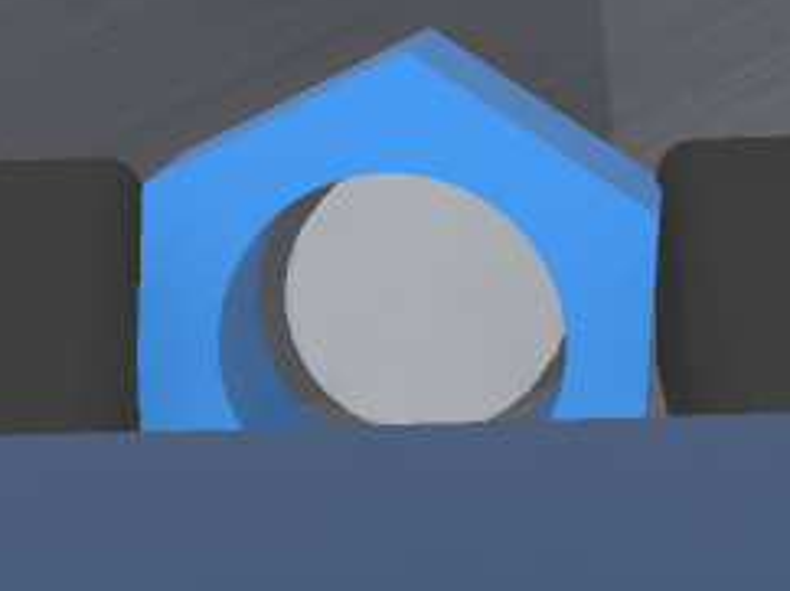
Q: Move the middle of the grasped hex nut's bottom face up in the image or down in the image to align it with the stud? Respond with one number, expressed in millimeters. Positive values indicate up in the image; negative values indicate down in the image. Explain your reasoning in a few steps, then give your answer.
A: Leading end at (416, 299), stud at (422, 298)
Gap along the axis ≈ 1.3 mm
Pushed straight on, it lands at (421, 293)
Its miss has a component of 5.4 px up in the image
Scale that way ≈ 28.81 px/mm
Offset = 5.4 / 28.81 = 0.2 mm
=> -0.2

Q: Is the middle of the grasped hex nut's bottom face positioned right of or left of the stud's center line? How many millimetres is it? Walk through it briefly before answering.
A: Leading end at (416, 299), stud at (422, 298)
Gap along the axis ≈ 1.3 mm
Pushed straight on, it lands at (421, 293)
Its miss has a component of 0.2 px left
Scale that way ≈ 29.0 px/mm
Offset = 0.2 / 29.0 = 0.0 mm
=> 0.0 mm

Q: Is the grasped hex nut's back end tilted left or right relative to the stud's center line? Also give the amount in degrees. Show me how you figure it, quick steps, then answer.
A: Leading end at (416, 299)
10 mm back along its center line: (385, 355)
If it were straight, that would be at (375, 352)
The difference has a component of 10.0 px right
At about 32.27 px/mm, that's 10.0 / 32.27 = 0.3 mm
Its back end leans asin(0.3 / 10) = 2° that way, so its leading end points left
=> 2 degrees right

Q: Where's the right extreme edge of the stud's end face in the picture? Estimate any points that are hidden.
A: (561, 302)

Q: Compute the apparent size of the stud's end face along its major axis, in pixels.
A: 280

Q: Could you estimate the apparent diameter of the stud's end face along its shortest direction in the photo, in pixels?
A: 272

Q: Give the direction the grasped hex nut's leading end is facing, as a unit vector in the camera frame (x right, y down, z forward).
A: [0.12, -0.18, 0.98]

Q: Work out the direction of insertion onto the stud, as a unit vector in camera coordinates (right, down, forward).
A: [0.15, -0.17, 0.97]

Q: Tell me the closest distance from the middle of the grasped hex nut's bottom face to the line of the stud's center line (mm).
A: 0.2
